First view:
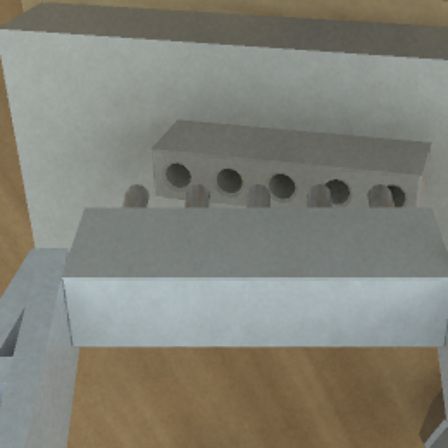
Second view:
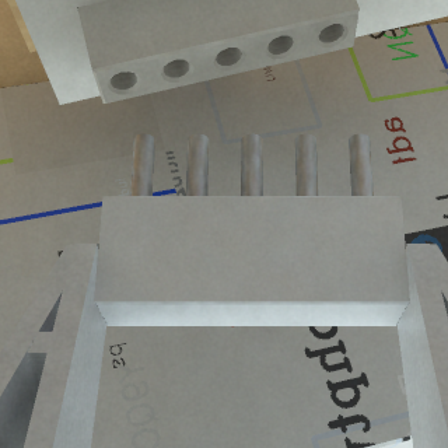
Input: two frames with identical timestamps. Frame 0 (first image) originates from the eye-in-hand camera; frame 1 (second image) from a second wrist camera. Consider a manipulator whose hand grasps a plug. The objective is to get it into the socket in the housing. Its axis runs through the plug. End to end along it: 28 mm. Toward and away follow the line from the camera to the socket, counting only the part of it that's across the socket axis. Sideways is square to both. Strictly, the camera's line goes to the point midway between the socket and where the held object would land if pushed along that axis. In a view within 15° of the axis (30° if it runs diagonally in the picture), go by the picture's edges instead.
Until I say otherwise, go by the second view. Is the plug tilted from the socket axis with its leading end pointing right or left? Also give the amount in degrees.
15° right
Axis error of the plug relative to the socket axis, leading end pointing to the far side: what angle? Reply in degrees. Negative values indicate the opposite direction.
3
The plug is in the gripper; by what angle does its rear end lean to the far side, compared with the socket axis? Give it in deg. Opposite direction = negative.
-3
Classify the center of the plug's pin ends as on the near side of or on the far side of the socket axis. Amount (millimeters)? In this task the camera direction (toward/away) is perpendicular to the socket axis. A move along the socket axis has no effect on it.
4.4 mm to the far side
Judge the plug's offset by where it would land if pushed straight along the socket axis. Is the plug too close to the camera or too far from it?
Too far
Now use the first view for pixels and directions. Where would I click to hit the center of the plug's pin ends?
(258, 195)
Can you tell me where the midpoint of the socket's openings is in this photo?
(281, 187)
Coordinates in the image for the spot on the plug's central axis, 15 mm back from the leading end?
(258, 252)
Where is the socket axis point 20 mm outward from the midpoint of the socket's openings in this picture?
(243, 254)
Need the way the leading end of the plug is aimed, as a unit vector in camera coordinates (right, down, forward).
[0.00, -0.57, 0.82]
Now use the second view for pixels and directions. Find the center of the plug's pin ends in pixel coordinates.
(252, 139)
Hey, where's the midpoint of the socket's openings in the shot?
(229, 59)
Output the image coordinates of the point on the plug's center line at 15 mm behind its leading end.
(252, 229)
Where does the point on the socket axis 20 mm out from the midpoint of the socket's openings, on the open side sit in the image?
(265, 171)
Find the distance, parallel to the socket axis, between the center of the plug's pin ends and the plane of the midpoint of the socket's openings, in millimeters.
11.6 mm
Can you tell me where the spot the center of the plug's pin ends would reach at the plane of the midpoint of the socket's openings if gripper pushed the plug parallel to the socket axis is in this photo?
(232, 78)
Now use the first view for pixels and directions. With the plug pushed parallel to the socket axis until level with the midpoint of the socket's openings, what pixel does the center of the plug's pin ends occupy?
(279, 159)
